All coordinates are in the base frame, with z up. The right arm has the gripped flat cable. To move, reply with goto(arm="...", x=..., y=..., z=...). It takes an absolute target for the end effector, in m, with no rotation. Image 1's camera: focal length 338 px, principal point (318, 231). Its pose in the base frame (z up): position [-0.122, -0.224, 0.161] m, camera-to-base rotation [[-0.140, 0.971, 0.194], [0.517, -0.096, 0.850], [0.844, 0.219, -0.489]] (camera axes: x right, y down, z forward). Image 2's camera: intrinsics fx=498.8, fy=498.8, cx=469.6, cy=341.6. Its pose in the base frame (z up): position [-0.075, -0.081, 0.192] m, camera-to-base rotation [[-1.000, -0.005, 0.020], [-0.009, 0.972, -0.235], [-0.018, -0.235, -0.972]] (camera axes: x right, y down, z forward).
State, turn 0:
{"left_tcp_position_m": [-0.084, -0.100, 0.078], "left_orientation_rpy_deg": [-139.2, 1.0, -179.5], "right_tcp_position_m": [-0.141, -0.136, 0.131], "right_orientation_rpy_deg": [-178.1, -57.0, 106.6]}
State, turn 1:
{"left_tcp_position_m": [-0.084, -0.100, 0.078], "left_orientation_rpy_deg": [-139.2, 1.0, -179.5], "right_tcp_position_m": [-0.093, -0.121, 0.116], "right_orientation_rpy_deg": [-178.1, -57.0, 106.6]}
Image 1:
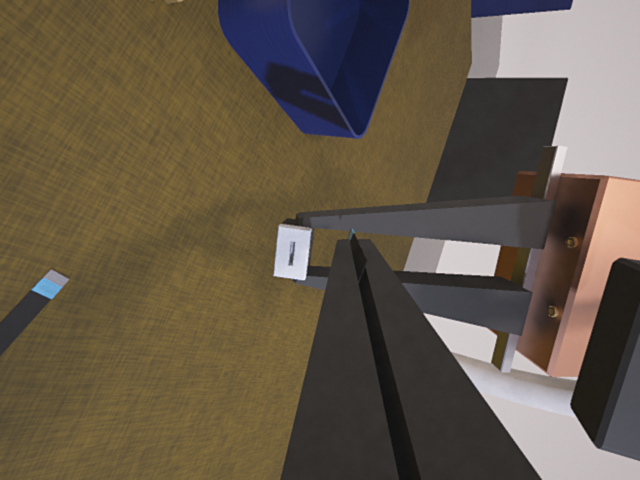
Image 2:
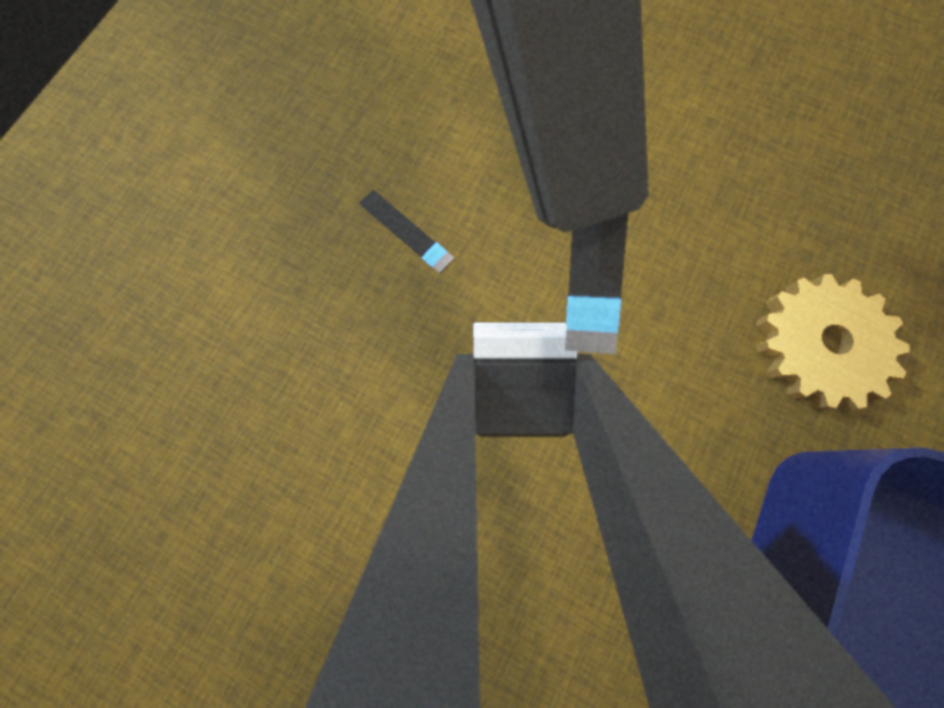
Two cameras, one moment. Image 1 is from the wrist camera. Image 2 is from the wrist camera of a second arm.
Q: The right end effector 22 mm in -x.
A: goto(arm="right", x=-0.115, y=-0.121, z=0.116)
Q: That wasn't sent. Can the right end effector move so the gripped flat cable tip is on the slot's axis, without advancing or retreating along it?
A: goto(arm="right", x=-0.083, y=-0.131, z=0.096)
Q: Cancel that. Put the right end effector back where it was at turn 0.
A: goto(arm="right", x=-0.141, y=-0.136, z=0.131)
